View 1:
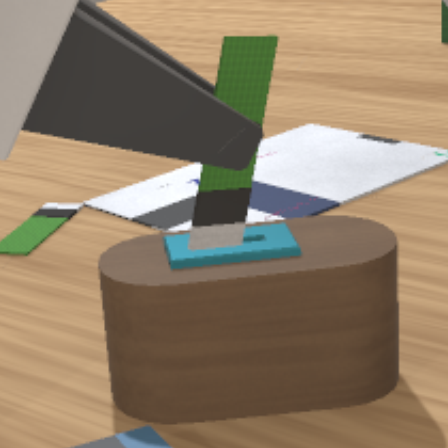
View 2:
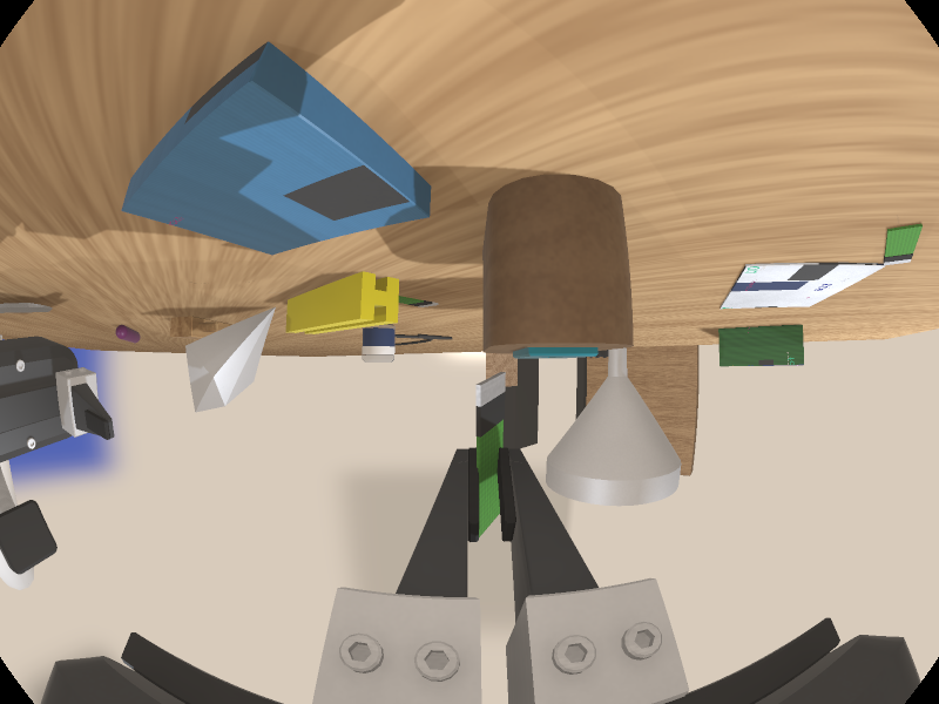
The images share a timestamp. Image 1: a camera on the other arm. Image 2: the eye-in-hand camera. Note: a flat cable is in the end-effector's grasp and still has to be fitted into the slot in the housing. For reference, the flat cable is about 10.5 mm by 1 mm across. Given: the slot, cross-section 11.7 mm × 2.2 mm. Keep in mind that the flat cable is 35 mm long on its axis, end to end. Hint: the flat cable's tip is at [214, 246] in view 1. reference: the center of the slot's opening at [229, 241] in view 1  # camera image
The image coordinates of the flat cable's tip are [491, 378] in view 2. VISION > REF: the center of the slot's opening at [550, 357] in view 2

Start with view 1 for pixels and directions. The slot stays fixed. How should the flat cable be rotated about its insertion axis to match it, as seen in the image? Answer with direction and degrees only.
clockwise 30 degrees
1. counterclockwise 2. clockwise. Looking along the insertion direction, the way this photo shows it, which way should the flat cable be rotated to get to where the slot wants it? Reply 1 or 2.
2
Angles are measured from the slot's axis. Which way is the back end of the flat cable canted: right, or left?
It's canted right.
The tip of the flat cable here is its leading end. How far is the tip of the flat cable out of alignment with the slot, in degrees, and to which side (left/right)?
13 degrees, left
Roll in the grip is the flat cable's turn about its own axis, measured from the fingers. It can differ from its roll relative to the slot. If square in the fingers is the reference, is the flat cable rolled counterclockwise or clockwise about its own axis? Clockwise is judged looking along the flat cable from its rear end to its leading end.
counterclockwise
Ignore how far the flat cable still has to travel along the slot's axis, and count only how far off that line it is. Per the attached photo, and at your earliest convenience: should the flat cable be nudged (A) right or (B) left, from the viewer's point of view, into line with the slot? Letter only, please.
A
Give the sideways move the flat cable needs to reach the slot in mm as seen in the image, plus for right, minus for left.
+3 mm
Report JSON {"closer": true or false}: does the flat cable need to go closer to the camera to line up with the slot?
{"closer": false}
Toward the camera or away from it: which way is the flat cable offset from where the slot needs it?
Toward
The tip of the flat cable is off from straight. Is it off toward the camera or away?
toward
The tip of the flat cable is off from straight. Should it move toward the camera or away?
away
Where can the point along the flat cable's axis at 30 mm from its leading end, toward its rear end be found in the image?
[246, 66]
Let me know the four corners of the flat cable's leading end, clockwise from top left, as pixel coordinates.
[187, 248], [237, 243], [241, 245], [191, 250]
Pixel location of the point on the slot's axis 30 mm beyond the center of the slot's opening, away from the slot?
[219, 71]
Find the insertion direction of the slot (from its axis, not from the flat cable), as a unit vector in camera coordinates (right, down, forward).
[0.13, 0.93, 0.36]
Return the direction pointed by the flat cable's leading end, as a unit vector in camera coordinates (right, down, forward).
[-0.10, 0.93, 0.35]
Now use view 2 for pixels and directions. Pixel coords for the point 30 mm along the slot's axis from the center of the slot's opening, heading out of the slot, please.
[545, 498]
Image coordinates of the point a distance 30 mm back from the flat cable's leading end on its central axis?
[489, 508]
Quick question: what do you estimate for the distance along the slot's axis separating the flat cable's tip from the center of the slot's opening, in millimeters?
4 mm
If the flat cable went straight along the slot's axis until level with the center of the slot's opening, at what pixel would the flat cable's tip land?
[491, 356]
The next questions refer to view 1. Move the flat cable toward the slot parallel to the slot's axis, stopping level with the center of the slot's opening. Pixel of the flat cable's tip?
[216, 269]
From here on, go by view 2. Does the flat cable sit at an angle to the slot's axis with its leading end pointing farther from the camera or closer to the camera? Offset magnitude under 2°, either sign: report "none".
closer
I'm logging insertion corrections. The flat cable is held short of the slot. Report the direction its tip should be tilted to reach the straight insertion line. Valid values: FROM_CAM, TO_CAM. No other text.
FROM_CAM
